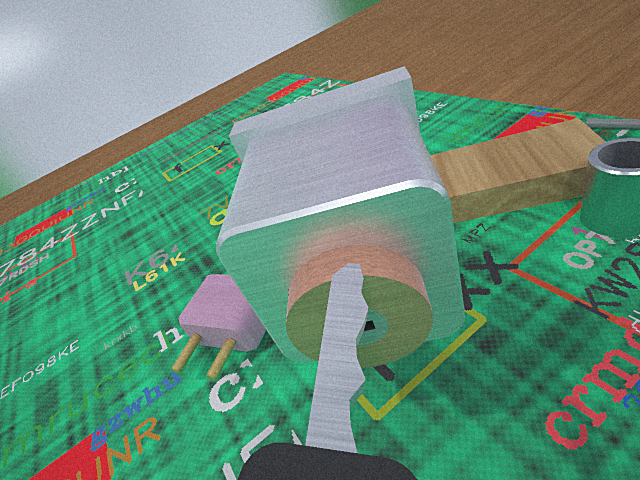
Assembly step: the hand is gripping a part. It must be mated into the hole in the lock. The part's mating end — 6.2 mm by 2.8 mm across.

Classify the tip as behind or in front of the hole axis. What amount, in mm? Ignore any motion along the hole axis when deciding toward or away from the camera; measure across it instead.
In front, 21.2 mm
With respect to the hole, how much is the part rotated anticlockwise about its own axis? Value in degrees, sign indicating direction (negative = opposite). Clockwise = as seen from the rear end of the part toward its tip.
-18
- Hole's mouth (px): x=358, y=327
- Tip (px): x=353, y=269
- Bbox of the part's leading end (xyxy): [347, 263, 359, 276]
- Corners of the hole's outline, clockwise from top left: x=341, y=326, x=372, y=320, x=375, y=328, x=345, y=334
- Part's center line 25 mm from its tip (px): x=337, y=426
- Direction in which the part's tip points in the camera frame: [0.14, -0.65, 0.75]
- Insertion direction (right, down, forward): [0.00, -0.64, 0.77]
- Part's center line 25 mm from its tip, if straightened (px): x=368, y=426
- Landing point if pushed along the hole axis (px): x=351, y=251
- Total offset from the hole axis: 21.2 mm
